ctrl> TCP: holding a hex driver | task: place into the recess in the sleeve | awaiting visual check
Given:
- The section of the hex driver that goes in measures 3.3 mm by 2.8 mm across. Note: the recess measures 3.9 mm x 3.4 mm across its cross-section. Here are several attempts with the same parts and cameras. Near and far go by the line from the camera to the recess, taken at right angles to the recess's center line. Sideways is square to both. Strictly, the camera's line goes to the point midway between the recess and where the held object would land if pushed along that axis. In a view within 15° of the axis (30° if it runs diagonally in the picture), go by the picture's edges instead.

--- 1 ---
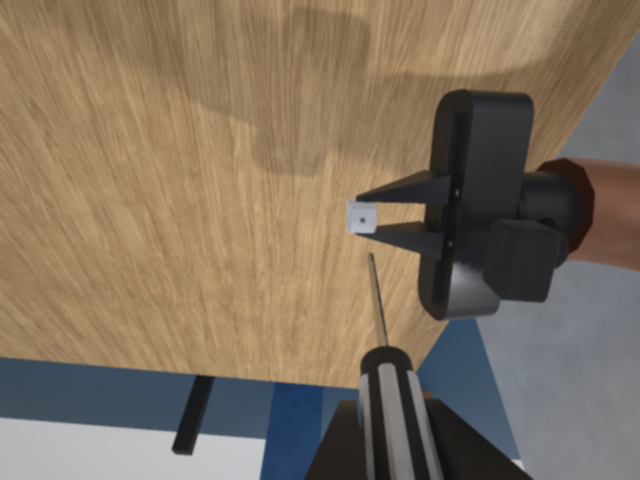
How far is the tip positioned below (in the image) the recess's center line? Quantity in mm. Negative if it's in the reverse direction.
+2.2
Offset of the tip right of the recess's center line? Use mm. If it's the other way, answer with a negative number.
-2.4
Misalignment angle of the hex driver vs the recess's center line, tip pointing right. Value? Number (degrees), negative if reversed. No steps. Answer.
+3
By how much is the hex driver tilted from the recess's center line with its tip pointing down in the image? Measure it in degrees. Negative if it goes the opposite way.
-5

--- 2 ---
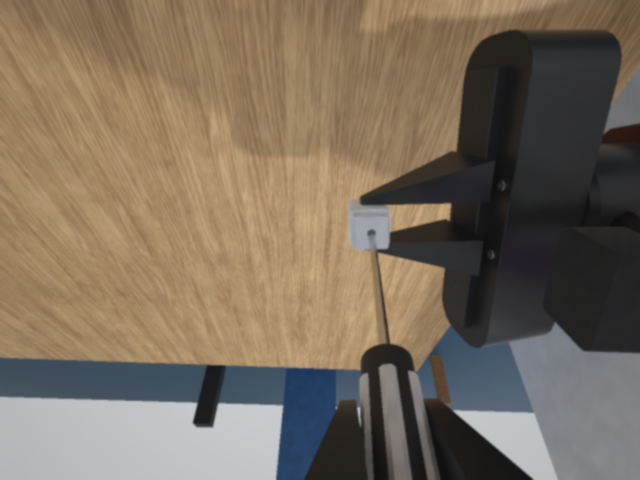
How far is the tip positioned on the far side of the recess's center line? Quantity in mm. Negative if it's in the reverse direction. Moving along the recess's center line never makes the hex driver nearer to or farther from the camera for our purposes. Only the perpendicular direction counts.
+1.3
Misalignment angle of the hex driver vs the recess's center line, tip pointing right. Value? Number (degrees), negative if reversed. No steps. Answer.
+5
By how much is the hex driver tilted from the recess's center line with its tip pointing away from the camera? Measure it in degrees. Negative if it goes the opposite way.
-4

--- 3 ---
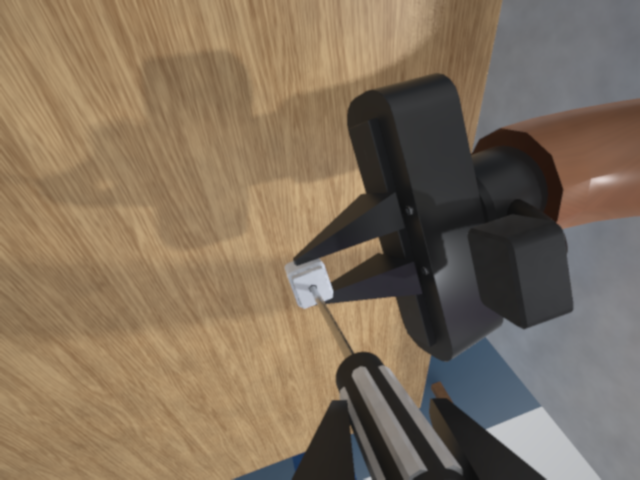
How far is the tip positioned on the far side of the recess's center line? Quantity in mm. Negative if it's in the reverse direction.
-0.1
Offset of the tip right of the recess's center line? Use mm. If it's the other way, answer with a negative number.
-0.1
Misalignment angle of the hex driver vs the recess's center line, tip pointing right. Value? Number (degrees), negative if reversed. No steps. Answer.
0
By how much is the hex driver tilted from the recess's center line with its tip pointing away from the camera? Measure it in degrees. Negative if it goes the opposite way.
0

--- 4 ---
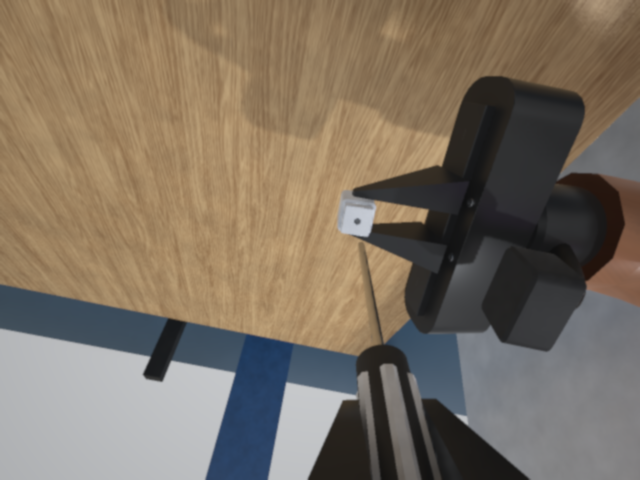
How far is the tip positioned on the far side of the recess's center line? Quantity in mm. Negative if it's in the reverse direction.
+0.1
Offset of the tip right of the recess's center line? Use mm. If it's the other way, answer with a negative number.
-0.1
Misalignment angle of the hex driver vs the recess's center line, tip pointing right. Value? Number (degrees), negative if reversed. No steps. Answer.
0
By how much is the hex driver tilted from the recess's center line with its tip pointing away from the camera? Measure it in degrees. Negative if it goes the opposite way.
0

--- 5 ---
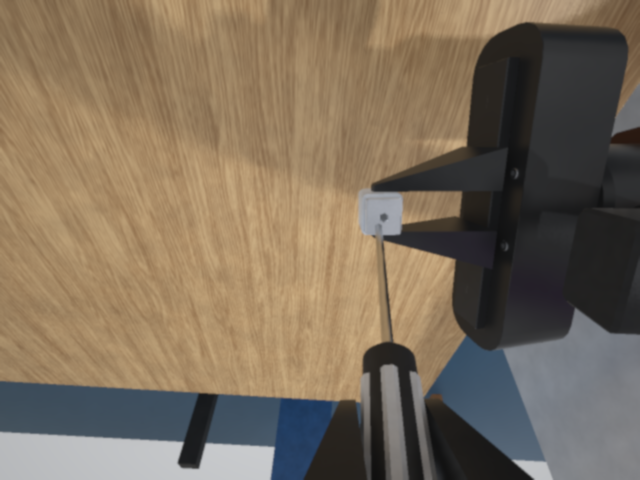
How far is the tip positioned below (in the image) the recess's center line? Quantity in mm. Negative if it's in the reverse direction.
+3.9
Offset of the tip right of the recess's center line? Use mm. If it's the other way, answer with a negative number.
-2.3
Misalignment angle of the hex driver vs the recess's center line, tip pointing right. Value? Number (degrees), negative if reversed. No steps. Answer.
+5
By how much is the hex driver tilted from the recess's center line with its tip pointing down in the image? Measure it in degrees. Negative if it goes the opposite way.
-15
